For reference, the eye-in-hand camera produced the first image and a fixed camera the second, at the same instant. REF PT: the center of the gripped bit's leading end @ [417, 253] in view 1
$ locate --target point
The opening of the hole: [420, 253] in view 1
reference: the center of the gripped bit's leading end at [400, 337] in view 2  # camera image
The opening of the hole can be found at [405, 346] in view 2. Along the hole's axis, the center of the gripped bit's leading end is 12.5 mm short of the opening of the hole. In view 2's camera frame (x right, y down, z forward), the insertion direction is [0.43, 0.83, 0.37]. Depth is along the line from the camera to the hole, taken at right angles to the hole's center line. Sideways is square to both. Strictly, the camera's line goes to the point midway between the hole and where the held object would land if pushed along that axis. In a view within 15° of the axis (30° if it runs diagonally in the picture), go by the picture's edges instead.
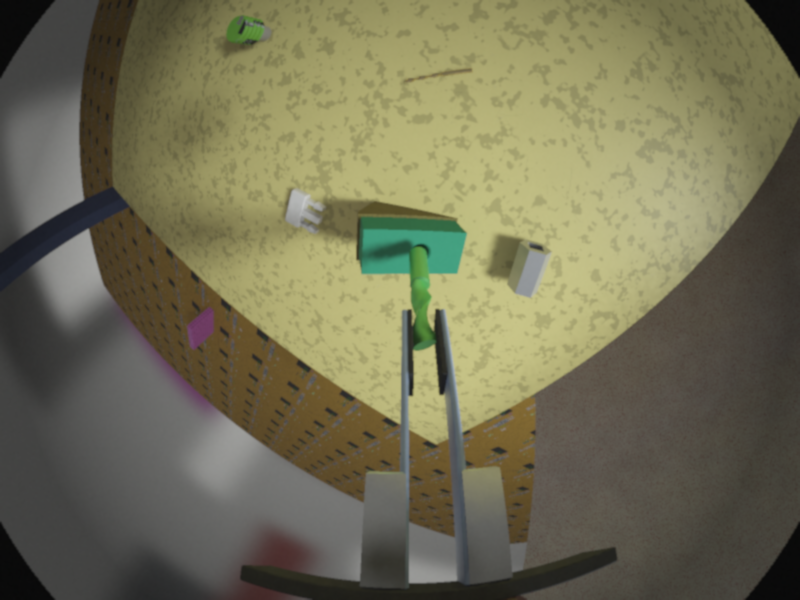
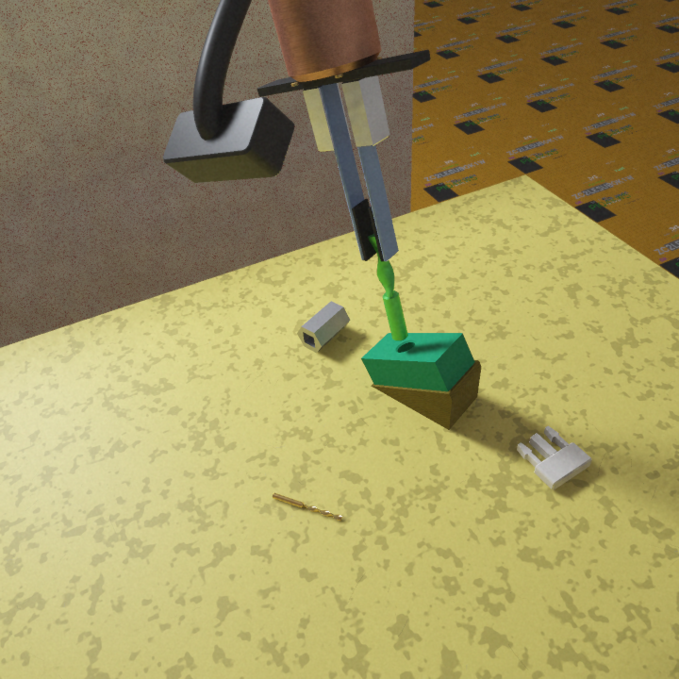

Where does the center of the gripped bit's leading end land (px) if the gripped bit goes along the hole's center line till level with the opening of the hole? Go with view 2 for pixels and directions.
[406, 350]
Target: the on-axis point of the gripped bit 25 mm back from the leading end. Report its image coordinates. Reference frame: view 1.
[419, 273]
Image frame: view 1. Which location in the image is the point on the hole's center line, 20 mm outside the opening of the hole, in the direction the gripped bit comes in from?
[427, 265]
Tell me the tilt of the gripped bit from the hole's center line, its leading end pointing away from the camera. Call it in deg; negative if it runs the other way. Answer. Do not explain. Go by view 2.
+6
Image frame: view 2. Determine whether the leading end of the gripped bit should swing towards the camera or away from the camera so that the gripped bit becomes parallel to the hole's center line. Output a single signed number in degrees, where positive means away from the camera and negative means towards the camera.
-6
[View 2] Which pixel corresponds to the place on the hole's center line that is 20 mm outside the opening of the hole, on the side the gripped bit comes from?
[395, 325]
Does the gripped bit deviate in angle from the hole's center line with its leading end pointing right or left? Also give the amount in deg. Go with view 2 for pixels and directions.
10° left
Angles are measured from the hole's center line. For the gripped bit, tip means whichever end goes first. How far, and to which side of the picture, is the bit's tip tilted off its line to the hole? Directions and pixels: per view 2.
10° to the left
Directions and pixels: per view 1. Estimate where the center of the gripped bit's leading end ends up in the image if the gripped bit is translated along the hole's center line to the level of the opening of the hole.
[413, 246]
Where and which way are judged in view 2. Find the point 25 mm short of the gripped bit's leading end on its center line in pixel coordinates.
[393, 309]
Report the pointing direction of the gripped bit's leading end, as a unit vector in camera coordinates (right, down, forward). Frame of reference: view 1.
[0.01, -0.65, 0.76]
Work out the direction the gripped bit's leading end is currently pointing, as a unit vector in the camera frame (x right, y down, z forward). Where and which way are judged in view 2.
[0.25, 0.85, 0.47]
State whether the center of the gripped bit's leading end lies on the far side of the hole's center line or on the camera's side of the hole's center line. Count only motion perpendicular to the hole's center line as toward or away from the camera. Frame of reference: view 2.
Camera's side
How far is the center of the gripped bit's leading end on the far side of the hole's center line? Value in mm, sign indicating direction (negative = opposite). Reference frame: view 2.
-8.5
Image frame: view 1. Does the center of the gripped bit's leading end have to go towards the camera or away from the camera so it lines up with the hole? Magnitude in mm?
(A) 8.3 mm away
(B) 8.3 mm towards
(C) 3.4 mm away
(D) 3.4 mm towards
A
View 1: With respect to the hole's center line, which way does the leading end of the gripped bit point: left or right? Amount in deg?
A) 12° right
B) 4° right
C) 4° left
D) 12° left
A
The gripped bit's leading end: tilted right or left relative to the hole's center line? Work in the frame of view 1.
Right
